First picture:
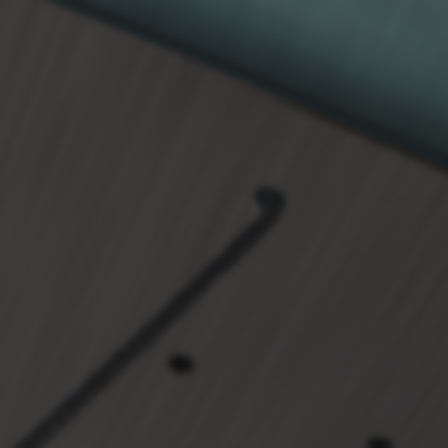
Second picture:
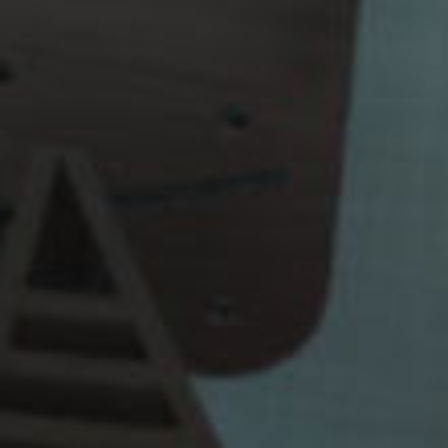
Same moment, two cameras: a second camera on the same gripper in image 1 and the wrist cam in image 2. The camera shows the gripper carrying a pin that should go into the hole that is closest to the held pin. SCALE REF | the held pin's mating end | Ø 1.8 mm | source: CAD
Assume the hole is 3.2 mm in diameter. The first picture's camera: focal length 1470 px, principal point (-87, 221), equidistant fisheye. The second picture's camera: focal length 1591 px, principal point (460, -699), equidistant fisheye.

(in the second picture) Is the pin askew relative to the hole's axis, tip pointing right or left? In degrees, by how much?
Right, 19°

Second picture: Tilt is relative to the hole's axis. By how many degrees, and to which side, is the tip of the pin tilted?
19° to the right

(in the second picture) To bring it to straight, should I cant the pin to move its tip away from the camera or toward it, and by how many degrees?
Tip toward the camera, 21°
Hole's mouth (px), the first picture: (268, 200)
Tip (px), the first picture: (286, 201)
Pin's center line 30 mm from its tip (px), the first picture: (104, 375)
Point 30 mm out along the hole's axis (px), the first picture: (233, 378)
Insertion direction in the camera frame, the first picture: [0.30, -0.57, 0.76]
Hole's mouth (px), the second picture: (233, 119)
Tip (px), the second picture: (288, 175)
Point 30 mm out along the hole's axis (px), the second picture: (175, 261)
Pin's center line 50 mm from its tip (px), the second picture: (59, 210)
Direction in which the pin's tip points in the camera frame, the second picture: [0.25, 0.44, 0.86]
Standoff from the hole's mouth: 10 mm
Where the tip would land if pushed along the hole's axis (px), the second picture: (302, 129)
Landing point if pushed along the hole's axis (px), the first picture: (295, 147)

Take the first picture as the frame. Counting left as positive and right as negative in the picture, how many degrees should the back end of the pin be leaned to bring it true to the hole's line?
-27°

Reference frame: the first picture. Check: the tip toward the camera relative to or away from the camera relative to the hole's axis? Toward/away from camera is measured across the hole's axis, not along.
Toward

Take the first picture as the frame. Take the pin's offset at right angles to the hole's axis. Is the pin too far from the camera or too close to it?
Too close to the camera, by 8 mm.
